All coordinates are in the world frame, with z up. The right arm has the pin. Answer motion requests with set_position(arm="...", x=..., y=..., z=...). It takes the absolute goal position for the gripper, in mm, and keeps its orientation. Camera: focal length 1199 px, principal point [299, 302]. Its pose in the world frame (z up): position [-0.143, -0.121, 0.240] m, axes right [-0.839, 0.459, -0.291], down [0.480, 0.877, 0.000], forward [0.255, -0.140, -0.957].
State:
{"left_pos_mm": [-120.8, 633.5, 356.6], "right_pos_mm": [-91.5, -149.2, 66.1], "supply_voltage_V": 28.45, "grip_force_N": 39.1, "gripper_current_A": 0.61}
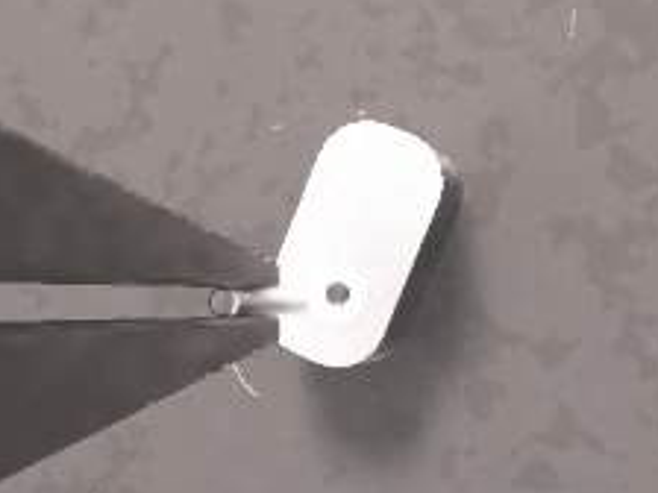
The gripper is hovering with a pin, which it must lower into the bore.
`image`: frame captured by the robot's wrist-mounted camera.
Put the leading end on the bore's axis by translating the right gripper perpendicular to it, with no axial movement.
set_position(arm="right", x=-91.7, y=-150.8, z=66.1)
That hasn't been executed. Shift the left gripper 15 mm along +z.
set_position(arm="left", x=-120.8, y=633.5, z=371.6)
